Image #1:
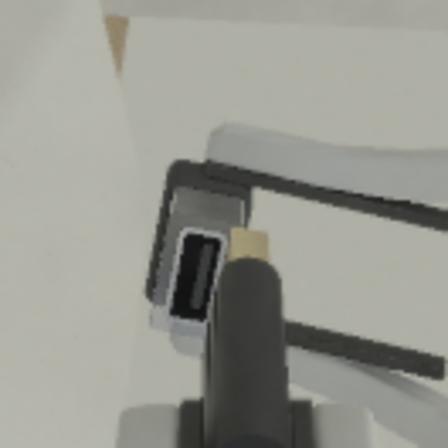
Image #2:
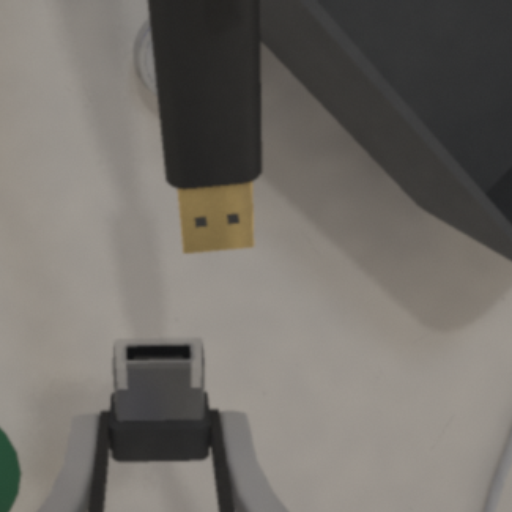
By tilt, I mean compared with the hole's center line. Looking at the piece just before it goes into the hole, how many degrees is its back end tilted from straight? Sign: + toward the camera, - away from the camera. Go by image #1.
-5°
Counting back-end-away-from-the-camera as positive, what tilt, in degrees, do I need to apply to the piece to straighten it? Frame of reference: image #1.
-5 degrees
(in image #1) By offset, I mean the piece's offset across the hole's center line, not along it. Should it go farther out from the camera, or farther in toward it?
Farther out from the camera, 9.7 mm.
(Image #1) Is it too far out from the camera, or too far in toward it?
Too far in toward the camera, 9.7 mm.
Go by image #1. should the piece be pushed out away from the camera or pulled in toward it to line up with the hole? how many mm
pushed out away from the camera, 9.7 mm
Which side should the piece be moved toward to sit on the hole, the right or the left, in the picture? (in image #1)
left
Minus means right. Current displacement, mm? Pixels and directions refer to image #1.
-5.9 mm
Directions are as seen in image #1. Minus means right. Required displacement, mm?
5.9 mm
